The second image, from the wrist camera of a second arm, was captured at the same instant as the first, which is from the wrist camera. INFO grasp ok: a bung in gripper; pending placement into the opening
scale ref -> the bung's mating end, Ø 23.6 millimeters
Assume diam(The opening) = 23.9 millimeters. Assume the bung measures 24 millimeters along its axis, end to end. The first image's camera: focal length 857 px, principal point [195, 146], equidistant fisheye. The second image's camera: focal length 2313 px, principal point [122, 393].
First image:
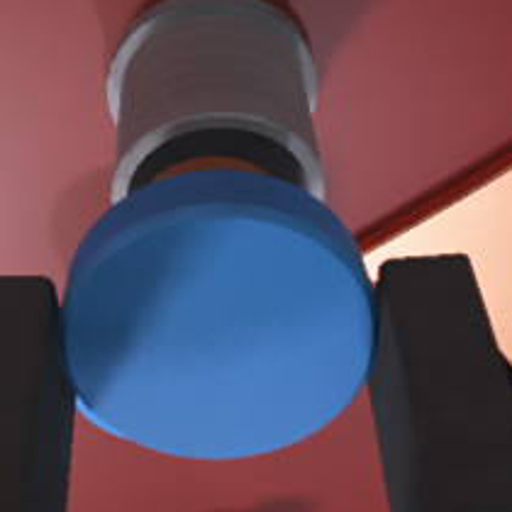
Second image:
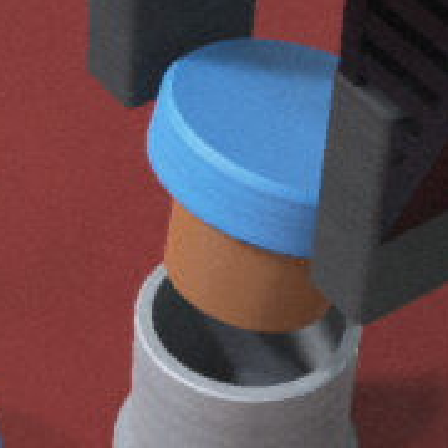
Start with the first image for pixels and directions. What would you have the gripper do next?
Swing the bung's tail end 14° farther from the camera, pivoting on its leading end. Shift the bung 0.9 mm right. Then push it straight in.
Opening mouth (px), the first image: [218, 200]
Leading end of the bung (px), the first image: [213, 232]
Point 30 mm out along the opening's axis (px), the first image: [229, 391]
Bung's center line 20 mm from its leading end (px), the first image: [218, 328]
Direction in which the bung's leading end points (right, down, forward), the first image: [-0.01, -0.41, 0.91]
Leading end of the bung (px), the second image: [248, 276]
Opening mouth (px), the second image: [248, 315]
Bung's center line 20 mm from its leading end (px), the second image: [293, 141]
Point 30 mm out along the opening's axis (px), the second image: [267, 131]
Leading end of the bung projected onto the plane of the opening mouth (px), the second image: [244, 310]
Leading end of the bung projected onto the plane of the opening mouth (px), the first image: [211, 200]
